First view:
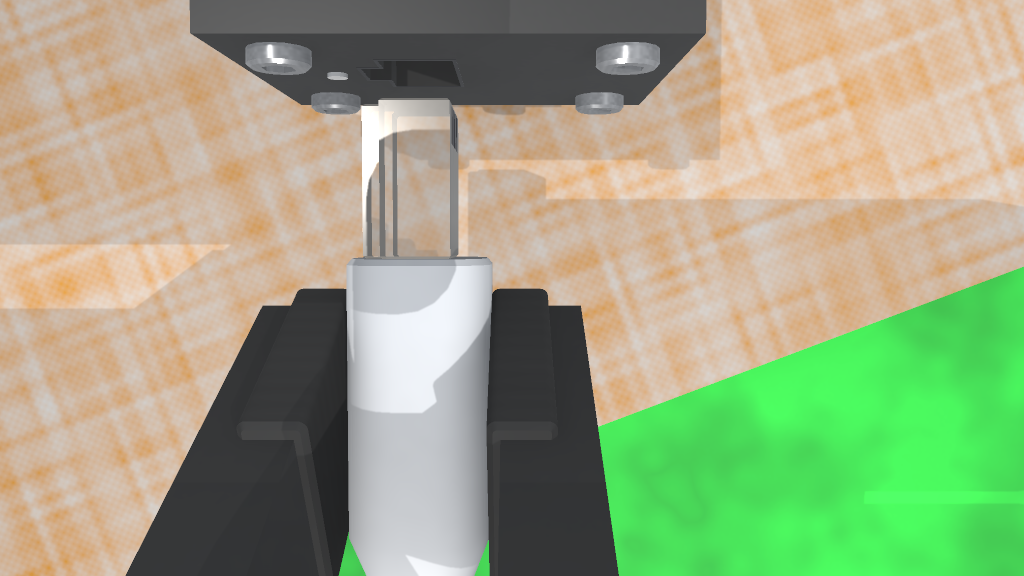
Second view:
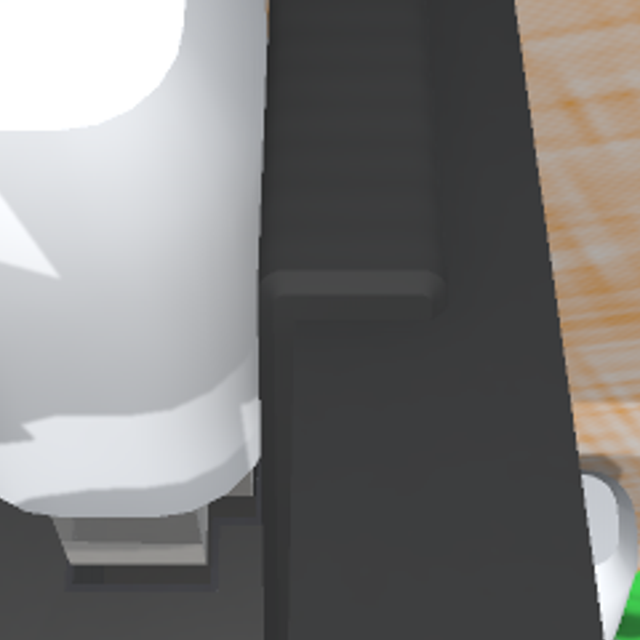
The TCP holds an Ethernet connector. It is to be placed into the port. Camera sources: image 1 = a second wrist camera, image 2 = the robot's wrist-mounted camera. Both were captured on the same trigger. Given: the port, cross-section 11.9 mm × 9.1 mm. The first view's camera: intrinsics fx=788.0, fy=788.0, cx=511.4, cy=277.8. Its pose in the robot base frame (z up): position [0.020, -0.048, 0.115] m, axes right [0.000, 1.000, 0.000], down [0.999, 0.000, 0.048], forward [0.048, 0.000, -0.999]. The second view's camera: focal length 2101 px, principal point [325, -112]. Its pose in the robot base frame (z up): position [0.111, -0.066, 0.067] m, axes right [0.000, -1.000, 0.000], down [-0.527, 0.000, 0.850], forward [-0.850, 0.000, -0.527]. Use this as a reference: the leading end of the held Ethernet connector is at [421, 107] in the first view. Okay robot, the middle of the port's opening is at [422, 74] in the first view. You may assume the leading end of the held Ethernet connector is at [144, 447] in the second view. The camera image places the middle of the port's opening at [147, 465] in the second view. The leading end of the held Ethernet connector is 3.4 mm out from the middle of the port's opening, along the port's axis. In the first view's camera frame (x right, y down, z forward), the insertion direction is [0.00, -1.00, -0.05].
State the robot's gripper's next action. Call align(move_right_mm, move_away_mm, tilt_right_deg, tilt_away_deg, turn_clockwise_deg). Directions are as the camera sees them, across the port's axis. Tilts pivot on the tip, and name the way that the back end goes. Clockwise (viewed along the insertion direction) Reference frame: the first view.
align(0.1, 0.1, 0, 0, 0)
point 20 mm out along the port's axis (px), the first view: [423, 273]
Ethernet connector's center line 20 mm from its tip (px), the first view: [422, 307]
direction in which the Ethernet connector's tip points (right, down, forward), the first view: [0.00, -1.00, -0.05]
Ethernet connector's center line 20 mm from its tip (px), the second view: [109, 304]
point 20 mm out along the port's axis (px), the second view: [113, 330]
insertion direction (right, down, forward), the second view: [0.00, 0.53, 0.85]
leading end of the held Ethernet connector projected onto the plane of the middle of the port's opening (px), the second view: [149, 467]
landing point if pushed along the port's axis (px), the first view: [421, 73]
